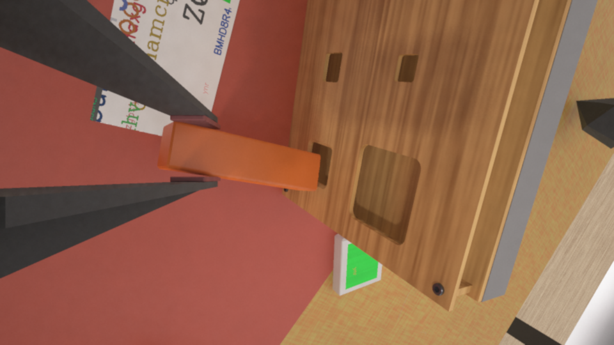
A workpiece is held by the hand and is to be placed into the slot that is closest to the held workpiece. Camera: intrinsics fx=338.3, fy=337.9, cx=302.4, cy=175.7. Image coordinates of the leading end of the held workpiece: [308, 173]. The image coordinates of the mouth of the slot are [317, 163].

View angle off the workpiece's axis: 55°
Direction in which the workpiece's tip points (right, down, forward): [0.81, 0.15, 0.56]
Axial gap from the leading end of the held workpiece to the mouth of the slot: 4.6 mm
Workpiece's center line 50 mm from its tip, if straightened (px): [219, 172]
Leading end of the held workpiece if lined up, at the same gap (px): [310, 163]
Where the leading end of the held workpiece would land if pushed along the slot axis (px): [316, 173]
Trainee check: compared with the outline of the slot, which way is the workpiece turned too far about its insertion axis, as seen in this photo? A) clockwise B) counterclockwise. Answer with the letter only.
B
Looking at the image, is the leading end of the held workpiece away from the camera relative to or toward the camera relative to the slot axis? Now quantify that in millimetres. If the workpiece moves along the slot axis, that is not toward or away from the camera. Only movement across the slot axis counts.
Away, 1.1 mm
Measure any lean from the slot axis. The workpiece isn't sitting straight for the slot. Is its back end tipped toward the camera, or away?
Toward
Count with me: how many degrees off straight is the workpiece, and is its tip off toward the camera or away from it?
3 degrees, away from the camera.
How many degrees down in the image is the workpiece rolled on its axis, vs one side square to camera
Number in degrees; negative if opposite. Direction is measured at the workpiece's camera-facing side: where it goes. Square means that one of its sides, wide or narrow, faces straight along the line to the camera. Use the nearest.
-7
